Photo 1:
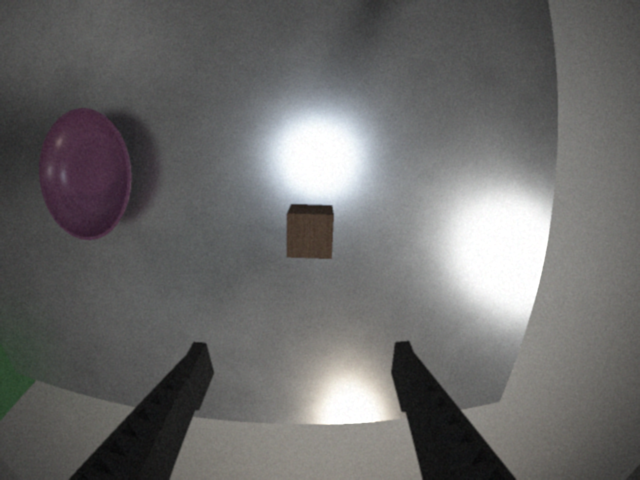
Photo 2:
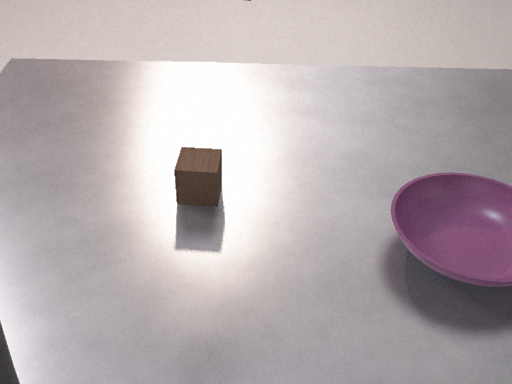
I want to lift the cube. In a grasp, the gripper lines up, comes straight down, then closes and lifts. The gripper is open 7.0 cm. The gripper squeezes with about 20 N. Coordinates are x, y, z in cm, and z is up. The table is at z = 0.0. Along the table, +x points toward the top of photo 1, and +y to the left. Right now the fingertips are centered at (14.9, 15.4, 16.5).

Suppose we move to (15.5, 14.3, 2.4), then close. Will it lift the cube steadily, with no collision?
Yes.

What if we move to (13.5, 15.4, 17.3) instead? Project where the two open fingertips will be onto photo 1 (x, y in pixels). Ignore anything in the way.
(212, 396) and (391, 397)

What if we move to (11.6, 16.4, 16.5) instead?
(204, 410) and (359, 415)

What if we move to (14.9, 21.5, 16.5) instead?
(92, 341) and (231, 356)

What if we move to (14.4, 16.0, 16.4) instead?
(198, 363) and (373, 365)
